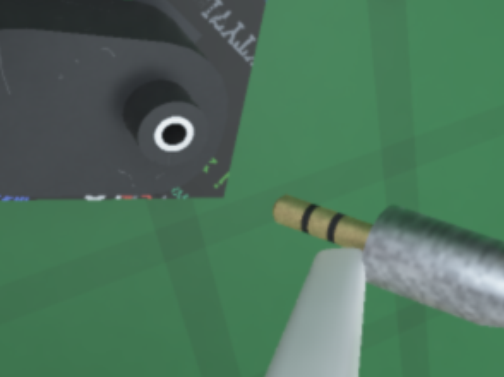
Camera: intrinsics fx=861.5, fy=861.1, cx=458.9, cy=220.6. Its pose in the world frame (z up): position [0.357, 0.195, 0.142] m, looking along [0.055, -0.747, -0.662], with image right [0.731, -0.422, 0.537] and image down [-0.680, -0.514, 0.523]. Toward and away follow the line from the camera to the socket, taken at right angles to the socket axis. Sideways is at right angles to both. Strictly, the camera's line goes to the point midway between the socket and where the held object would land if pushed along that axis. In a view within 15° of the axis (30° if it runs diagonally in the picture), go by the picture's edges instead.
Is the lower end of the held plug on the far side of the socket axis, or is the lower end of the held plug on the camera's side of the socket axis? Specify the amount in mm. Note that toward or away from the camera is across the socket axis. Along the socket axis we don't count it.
camera's side, 5 mm

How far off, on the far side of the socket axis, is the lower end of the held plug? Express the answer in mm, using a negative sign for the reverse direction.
-5

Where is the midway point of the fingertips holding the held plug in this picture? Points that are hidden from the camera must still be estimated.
(460, 260)

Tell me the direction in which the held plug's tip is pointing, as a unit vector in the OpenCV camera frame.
[-0.90, -0.30, 0.31]

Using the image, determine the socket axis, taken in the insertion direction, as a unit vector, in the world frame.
[0.00, 0.00, -1.00]

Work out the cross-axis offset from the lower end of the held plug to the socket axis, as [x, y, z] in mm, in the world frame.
[-6.1, -4.4, 0.0]

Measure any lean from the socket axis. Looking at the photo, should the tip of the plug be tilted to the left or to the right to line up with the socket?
To the right.

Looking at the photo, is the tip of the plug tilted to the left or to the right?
To the left.

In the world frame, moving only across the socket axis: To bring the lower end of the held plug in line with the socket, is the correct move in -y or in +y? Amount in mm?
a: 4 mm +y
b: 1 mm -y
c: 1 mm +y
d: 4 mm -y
d

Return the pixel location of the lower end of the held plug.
(278, 207)

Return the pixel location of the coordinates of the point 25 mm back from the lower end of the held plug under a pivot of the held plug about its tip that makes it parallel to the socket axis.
(379, 337)

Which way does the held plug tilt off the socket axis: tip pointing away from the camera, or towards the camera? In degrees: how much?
towards, 15°

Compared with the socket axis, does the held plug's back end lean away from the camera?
yes

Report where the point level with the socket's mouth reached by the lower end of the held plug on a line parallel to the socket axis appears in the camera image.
(185, 87)

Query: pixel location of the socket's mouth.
(174, 134)
